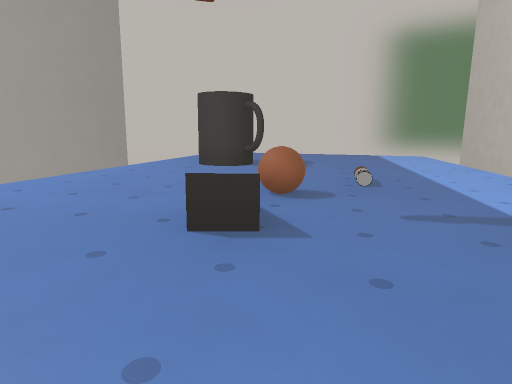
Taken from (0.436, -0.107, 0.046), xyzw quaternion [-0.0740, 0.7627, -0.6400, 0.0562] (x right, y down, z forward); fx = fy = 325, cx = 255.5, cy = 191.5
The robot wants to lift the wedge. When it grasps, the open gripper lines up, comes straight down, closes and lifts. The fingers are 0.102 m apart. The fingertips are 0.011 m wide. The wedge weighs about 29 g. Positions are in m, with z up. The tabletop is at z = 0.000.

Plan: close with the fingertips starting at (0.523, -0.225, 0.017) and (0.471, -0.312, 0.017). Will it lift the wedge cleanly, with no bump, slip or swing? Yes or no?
No
